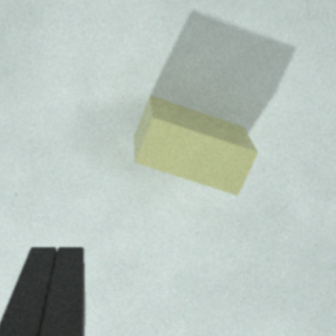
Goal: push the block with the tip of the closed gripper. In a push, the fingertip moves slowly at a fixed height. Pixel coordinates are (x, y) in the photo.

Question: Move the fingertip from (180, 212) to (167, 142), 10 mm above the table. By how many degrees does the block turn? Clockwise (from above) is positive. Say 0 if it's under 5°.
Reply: 23
